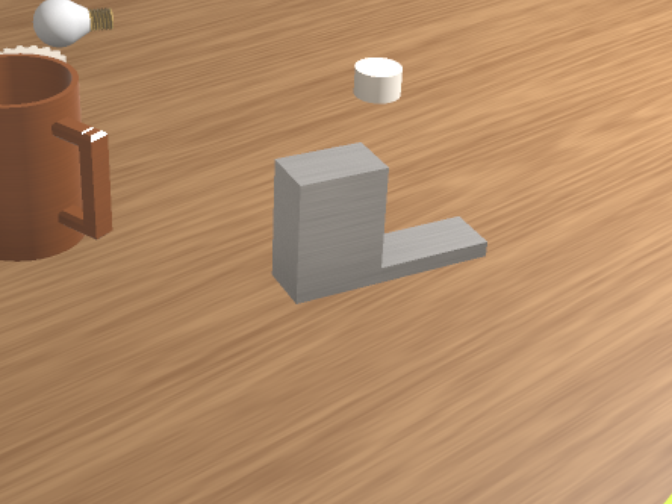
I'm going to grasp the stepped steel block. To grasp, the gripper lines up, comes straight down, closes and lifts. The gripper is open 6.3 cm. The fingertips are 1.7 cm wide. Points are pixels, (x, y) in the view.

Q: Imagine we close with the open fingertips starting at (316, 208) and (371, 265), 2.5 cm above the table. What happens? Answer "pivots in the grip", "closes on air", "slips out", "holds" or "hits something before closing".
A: holds
